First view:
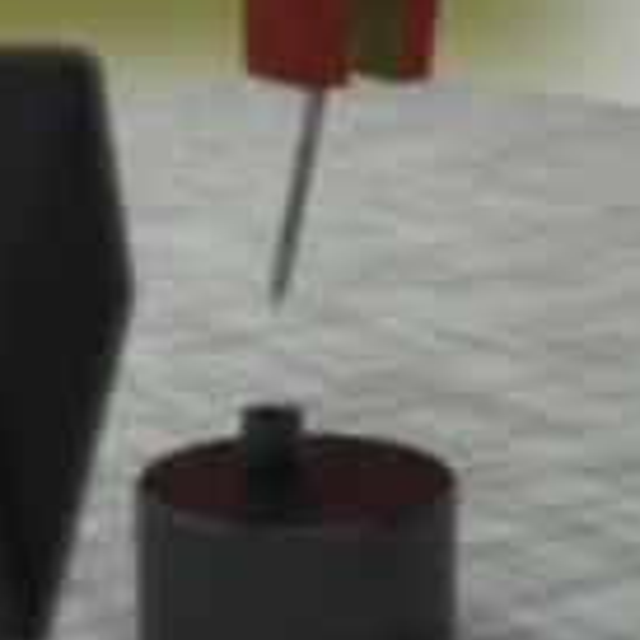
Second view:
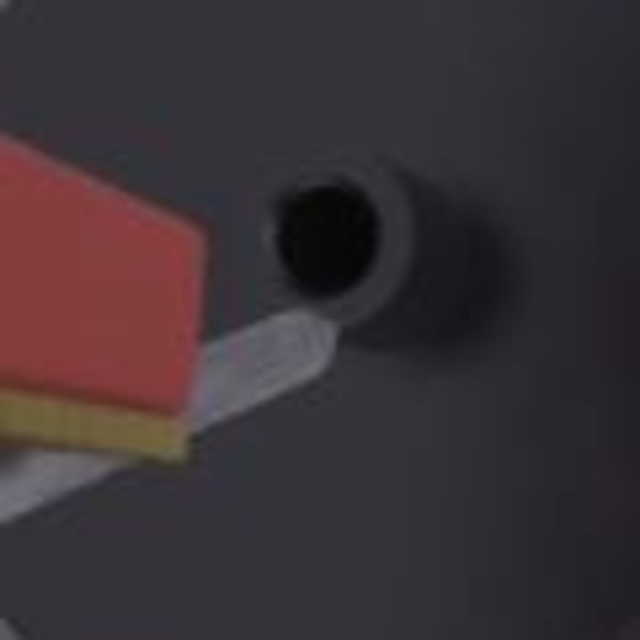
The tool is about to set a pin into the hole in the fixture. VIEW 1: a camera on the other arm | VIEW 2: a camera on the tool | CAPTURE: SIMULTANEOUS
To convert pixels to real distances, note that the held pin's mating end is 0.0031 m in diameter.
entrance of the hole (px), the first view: [271, 411]
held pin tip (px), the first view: [275, 310]
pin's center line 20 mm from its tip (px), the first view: [300, 181]
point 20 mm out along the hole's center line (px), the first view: [270, 281]
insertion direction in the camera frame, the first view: [-0.02, 0.97, 0.24]
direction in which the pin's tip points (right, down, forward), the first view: [-0.19, 0.98, 0.08]
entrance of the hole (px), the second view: [321, 236]
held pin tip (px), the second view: [334, 329]
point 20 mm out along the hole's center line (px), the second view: [179, 183]
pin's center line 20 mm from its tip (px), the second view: [169, 401]
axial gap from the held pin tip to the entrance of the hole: 14 mm
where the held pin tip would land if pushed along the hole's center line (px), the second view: [421, 355]
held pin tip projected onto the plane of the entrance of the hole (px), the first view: [276, 398]
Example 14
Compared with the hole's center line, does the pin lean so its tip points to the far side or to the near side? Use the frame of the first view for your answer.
near side
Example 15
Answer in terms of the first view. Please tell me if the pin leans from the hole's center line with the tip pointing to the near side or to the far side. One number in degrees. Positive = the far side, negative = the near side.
-8
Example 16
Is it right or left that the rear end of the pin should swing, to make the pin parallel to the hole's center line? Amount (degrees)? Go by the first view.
11 degrees left
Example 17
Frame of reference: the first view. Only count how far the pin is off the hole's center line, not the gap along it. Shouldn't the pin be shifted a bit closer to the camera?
Yes
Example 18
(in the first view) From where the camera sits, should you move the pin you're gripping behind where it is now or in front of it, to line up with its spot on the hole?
In front
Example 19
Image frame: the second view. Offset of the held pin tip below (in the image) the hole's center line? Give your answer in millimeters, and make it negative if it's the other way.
4
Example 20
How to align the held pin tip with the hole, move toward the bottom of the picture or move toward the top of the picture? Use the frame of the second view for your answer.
up
